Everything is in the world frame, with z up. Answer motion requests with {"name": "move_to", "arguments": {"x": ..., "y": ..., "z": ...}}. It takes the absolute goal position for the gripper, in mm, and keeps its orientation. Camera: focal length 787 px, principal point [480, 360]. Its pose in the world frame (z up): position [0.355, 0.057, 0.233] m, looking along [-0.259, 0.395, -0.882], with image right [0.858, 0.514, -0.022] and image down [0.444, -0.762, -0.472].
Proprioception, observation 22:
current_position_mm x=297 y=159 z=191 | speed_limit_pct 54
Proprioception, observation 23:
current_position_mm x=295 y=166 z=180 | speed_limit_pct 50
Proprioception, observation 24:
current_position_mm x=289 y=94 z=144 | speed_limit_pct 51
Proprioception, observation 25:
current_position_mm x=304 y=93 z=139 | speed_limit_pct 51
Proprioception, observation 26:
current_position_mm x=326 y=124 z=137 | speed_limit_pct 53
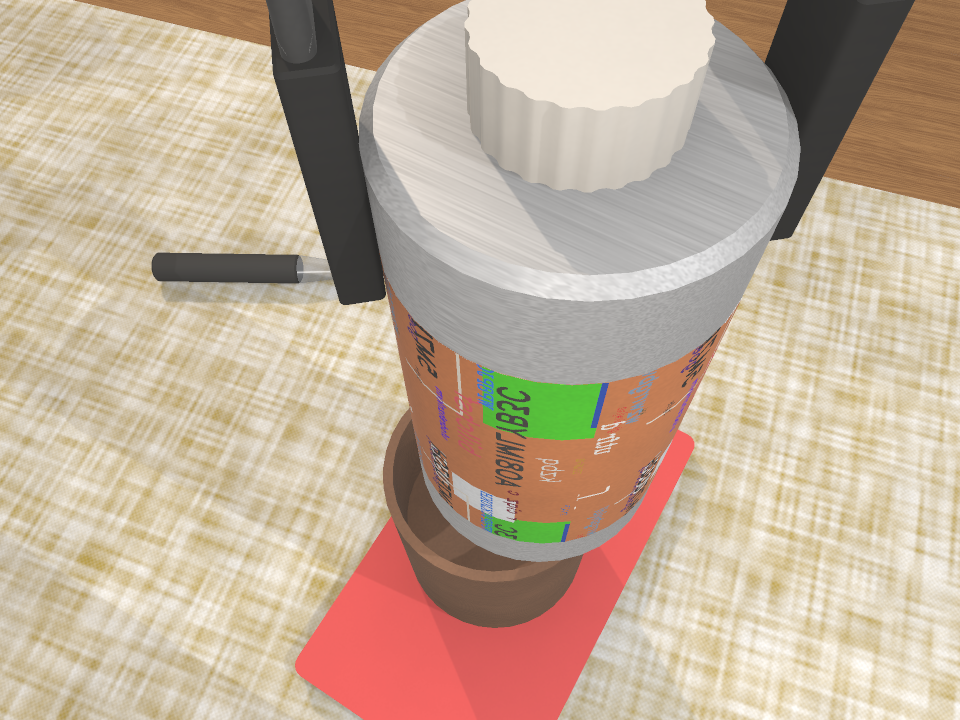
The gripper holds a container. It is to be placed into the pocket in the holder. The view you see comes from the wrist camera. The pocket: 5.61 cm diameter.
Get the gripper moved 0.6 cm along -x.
{"name": "move_to", "arguments": {"x": 320, "y": 124, "z": 137}}
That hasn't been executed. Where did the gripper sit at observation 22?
x=297 y=159 z=191
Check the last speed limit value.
53%
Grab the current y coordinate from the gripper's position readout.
124
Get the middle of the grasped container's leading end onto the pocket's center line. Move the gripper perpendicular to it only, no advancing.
{"name": "move_to", "arguments": {"x": 314, "y": 125, "z": 137}}
